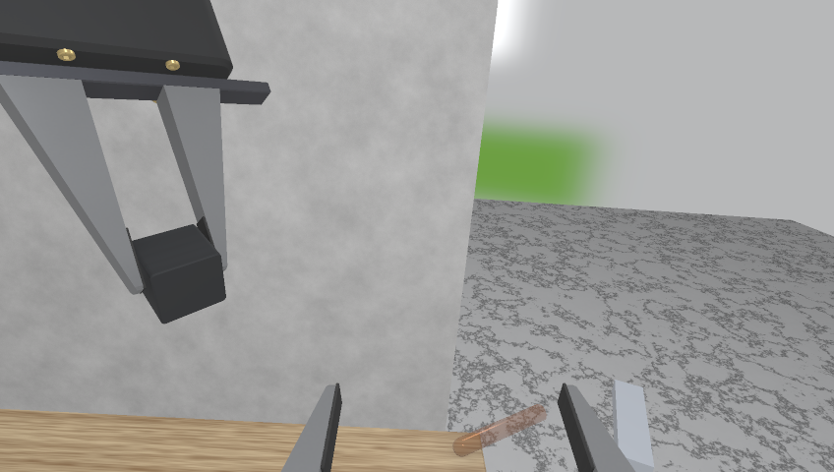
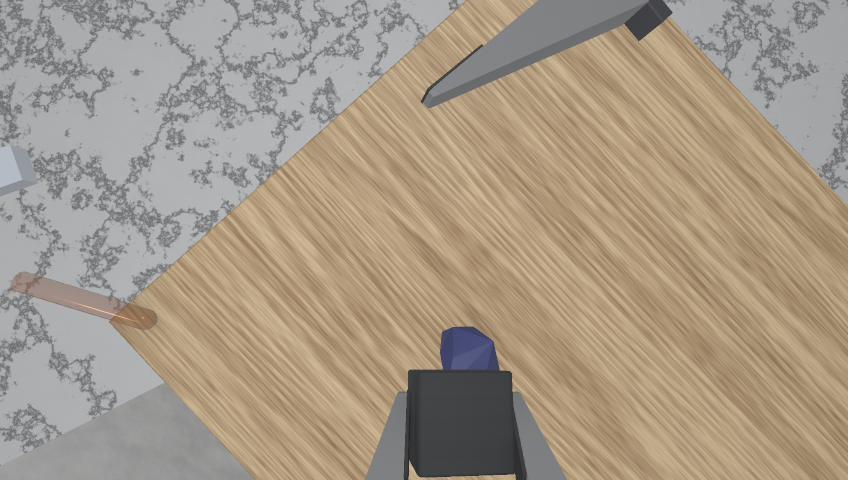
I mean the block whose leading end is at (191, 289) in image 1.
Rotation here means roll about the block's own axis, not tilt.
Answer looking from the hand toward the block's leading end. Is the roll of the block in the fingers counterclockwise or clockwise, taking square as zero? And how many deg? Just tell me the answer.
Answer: Clockwise, 8°
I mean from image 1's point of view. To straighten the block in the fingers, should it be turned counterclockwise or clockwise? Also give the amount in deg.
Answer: Clockwise, 8°
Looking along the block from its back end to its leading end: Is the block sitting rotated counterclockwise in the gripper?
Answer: No
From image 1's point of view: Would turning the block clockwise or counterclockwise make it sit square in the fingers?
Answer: Clockwise
